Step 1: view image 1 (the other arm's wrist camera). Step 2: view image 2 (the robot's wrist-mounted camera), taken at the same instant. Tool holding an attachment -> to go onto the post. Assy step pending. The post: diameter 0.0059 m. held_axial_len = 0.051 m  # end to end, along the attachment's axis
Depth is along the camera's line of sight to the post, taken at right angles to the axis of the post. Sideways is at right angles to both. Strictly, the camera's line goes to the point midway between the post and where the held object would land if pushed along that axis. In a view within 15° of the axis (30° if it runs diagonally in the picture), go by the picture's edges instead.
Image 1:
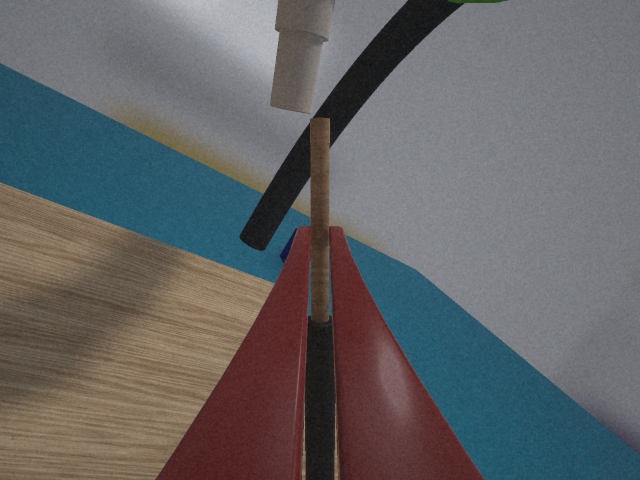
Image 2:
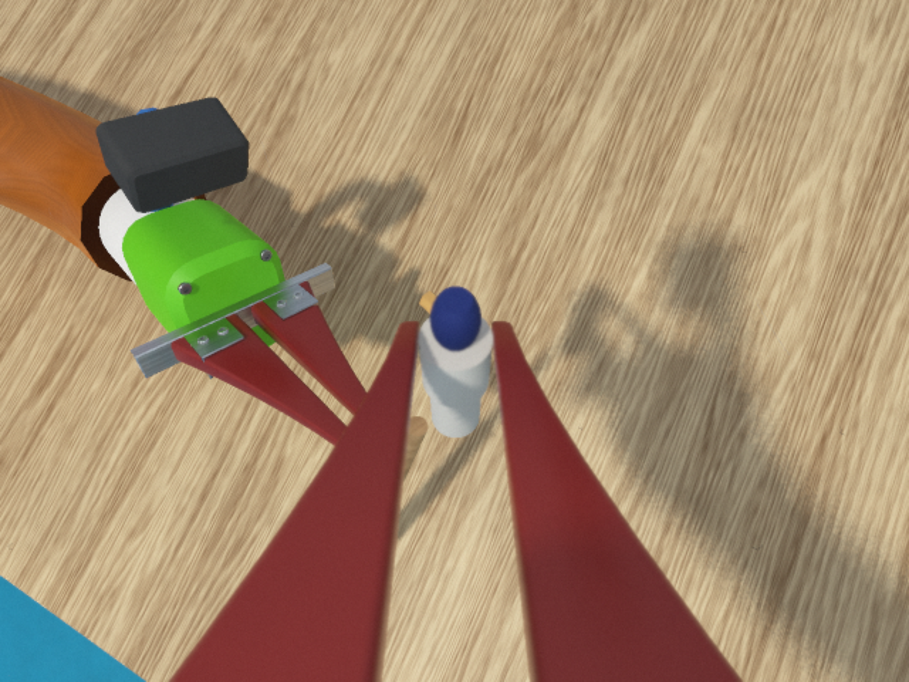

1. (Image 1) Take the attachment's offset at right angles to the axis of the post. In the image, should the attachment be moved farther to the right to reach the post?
Yes

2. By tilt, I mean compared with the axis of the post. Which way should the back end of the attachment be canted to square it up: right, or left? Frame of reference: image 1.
It should be canted left.

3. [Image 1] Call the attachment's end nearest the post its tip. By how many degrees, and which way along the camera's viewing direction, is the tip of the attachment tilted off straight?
9° away from the camera

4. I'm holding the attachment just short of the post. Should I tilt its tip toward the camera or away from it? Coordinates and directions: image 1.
Toward the camera.

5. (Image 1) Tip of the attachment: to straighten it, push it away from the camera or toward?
Toward

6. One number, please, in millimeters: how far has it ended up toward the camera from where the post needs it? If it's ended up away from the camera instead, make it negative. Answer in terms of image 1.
-4.9 mm
